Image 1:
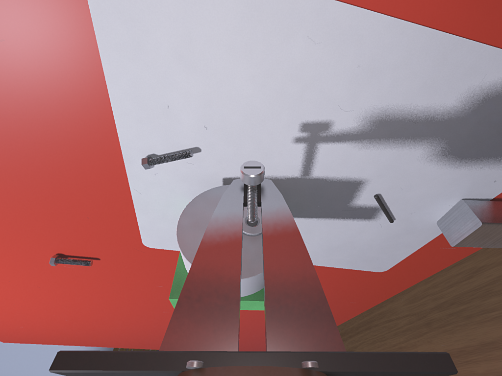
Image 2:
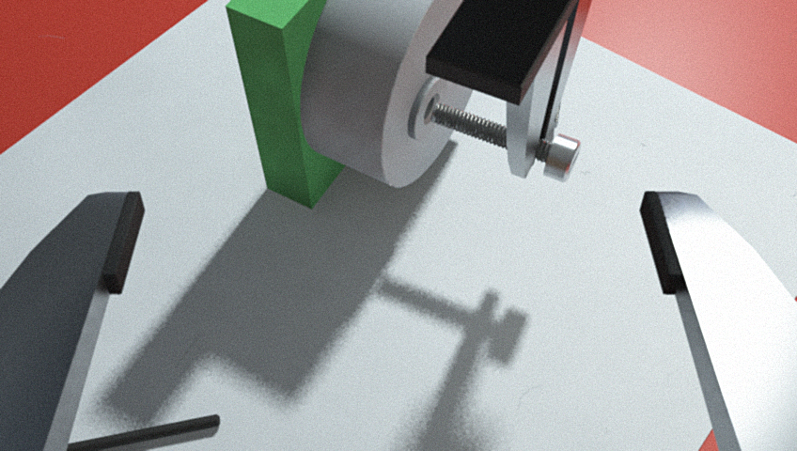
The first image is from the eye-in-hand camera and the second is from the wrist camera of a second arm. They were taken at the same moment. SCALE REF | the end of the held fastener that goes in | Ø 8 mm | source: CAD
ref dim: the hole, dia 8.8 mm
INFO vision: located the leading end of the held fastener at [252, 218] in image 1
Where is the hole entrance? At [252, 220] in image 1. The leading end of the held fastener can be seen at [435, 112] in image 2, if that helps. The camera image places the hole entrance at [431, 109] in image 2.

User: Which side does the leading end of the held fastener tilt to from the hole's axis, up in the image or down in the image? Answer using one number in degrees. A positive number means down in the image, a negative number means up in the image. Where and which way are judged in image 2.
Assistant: 2

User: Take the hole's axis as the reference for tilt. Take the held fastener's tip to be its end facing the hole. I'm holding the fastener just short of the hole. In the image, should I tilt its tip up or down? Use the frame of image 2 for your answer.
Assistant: Up

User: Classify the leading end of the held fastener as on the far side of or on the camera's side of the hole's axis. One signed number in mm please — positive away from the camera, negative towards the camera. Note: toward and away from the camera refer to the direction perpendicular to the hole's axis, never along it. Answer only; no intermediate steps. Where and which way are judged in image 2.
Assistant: 0.6

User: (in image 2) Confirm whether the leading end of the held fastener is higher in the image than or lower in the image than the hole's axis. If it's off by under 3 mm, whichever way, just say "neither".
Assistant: neither

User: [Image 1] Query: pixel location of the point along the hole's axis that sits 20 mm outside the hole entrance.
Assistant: [254, 203]

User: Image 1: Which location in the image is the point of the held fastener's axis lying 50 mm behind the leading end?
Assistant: [252, 169]

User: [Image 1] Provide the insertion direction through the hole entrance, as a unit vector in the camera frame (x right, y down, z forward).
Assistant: [-0.06, 0.69, 0.72]

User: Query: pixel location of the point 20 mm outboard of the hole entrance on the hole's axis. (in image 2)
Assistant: [482, 130]

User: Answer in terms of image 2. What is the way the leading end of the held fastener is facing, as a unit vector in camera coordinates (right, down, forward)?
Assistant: [-0.89, -0.36, 0.26]

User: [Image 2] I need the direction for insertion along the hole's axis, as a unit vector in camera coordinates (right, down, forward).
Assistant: [-0.86, -0.40, 0.31]

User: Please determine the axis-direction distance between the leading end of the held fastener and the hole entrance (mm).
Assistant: 1.4 mm

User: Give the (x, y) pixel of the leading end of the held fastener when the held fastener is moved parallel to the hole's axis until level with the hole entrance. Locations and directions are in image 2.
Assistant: [431, 110]

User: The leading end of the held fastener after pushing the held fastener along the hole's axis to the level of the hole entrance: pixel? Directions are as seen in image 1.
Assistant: [252, 219]
